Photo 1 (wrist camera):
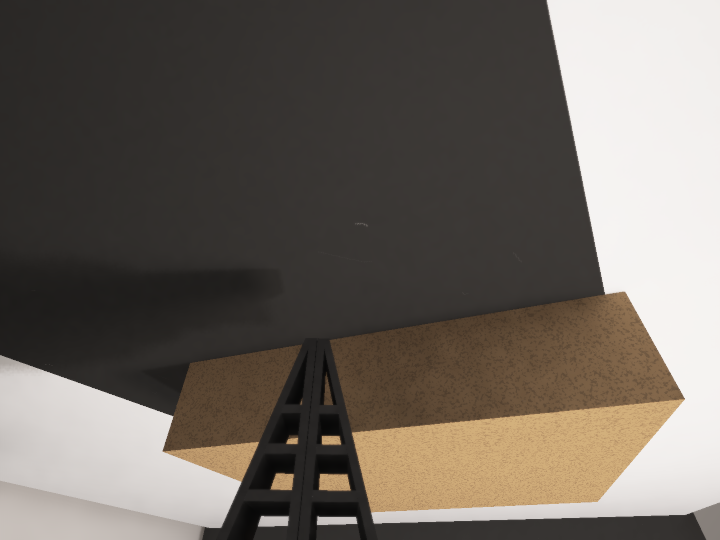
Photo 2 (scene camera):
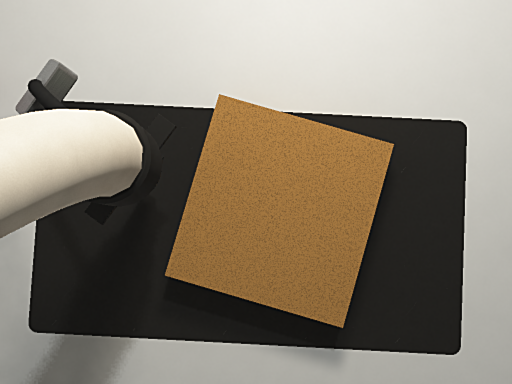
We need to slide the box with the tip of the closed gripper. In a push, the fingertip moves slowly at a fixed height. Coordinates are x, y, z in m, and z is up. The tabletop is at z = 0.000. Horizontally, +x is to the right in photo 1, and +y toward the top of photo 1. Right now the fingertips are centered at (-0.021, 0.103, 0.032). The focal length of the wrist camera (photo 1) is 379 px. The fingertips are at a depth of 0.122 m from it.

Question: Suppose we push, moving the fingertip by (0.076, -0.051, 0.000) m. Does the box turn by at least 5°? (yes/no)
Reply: yes
